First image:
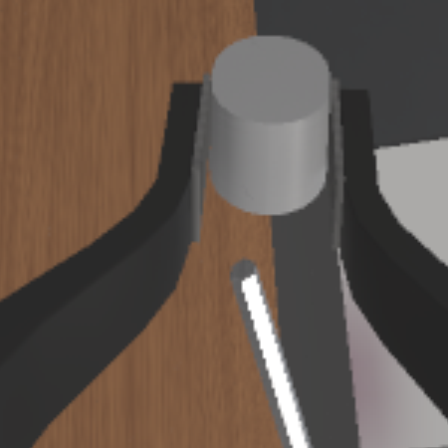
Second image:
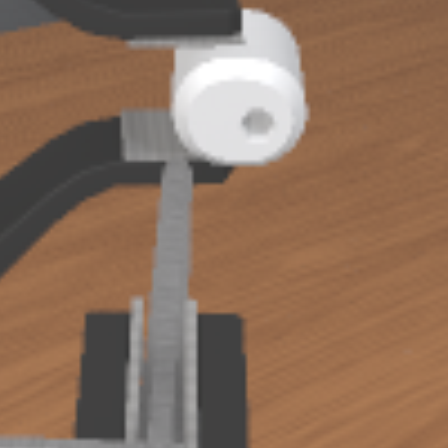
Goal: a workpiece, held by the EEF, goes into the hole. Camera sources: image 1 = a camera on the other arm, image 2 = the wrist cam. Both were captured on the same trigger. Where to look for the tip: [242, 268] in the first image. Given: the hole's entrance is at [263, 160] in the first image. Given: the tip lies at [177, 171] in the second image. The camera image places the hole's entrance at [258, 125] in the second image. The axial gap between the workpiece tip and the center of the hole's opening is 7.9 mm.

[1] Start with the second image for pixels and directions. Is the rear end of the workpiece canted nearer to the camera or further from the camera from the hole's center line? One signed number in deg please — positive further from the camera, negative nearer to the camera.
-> -17
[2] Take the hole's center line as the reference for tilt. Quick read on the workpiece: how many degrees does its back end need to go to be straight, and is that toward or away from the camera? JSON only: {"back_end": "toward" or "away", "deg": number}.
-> {"back_end": "away", "deg": 17}
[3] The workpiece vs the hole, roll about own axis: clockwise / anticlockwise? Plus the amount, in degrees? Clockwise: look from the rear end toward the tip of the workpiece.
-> Hard to tell from this view: somewhere between 29 degrees clockwise and 6 degrees anticlockwise. I'd look again from closer, or from another side.
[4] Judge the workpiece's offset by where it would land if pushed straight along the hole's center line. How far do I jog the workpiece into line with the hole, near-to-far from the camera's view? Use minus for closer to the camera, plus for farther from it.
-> -1.7 mm
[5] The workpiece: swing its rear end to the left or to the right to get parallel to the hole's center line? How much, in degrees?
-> 0 degrees
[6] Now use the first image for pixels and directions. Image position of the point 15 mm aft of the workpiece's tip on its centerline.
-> [269, 356]
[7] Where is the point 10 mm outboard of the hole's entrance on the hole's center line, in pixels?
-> [261, 217]
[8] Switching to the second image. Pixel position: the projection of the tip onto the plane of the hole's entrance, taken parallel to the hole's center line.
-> [178, 138]
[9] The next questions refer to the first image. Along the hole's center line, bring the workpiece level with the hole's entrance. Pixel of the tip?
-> [243, 221]
